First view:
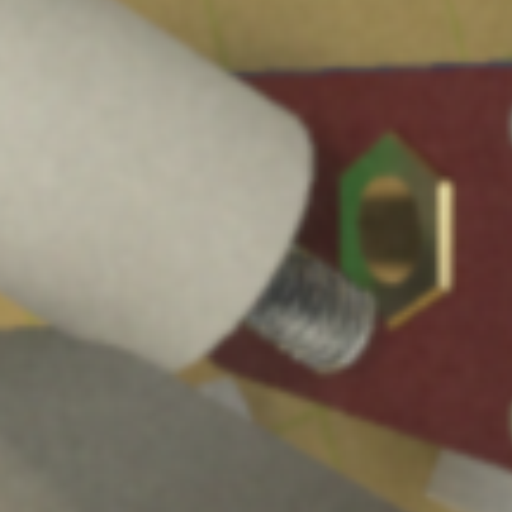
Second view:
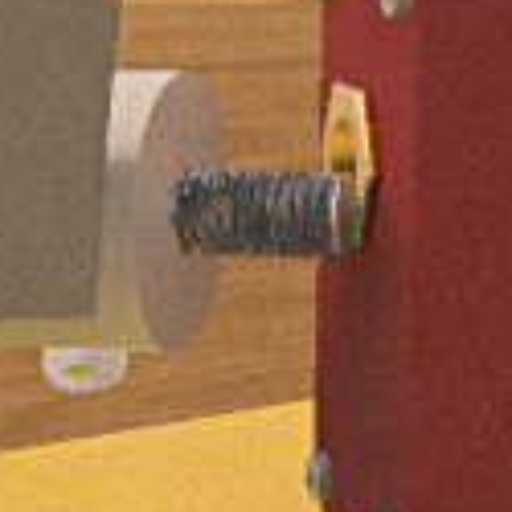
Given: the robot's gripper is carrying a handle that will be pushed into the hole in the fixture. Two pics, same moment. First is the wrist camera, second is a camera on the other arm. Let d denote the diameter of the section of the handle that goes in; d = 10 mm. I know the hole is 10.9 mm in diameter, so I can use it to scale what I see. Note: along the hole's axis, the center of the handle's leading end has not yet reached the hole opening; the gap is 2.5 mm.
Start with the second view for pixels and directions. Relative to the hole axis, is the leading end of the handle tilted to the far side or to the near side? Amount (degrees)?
Near side, 31°

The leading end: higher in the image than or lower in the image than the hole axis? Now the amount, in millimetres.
Lower, 6 mm

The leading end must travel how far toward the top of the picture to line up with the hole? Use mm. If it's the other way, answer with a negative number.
6

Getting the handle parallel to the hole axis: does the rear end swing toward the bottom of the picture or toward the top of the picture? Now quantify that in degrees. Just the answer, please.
Down, 3°

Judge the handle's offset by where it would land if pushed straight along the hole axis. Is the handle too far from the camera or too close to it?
Too close to the camera, by 10 mm.

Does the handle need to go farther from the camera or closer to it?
Farther from the camera, by 10 mm.

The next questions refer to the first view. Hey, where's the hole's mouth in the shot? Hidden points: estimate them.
[387, 229]

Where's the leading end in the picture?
[343, 331]

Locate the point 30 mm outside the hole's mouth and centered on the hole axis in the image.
[125, 236]

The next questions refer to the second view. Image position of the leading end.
[349, 215]

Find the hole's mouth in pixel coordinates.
[343, 163]

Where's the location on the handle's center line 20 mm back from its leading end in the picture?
[174, 211]

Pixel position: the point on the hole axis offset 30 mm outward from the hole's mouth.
[78, 171]

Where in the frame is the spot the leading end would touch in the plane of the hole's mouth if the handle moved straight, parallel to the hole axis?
[370, 214]

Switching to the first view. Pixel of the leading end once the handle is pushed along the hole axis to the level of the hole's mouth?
[363, 330]

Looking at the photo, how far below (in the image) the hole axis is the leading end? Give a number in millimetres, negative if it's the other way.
10
